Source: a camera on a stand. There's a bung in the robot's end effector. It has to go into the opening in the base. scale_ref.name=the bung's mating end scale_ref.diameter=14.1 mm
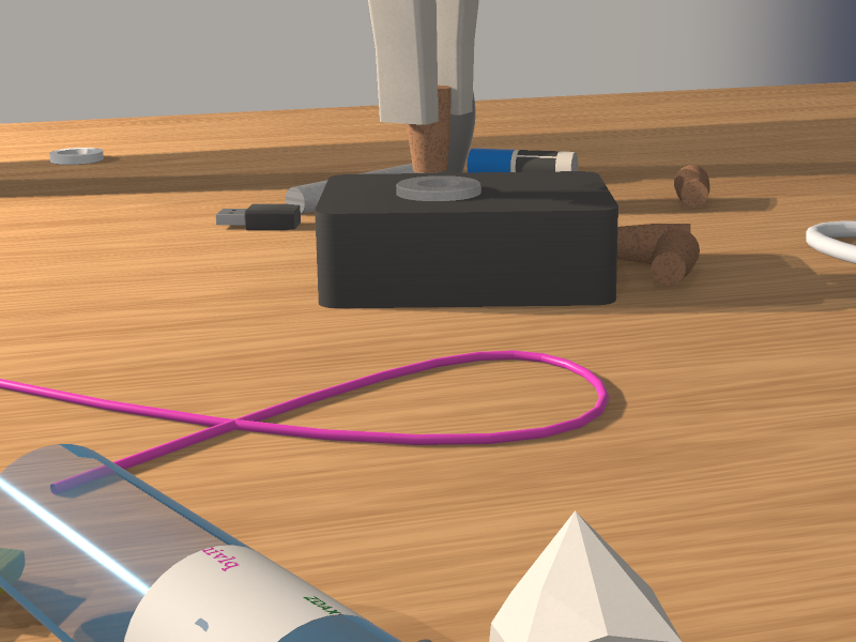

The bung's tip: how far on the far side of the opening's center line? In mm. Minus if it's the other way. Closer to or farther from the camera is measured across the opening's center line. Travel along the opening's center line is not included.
-2.8
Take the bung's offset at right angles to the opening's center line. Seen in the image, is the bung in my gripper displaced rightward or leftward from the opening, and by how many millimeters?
Leftward, 2.6 mm
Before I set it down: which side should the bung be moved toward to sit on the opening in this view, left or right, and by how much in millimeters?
Right, 2.6 millimeters
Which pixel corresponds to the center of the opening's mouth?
(438, 183)
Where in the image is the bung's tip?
(430, 170)
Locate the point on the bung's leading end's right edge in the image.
(447, 169)
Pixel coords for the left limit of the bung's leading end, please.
(413, 170)
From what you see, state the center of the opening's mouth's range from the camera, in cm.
45.3 cm
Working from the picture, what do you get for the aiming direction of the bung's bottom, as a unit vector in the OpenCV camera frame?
[0.03, 0.96, 0.27]
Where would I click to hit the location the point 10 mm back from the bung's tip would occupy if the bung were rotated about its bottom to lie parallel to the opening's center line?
(429, 139)
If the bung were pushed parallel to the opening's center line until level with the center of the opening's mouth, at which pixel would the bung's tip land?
(430, 184)
